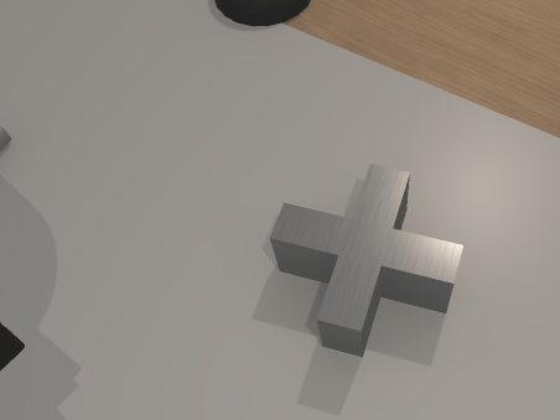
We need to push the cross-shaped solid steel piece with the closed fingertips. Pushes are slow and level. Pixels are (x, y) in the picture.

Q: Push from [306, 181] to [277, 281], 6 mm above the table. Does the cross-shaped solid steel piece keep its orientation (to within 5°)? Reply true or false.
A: false
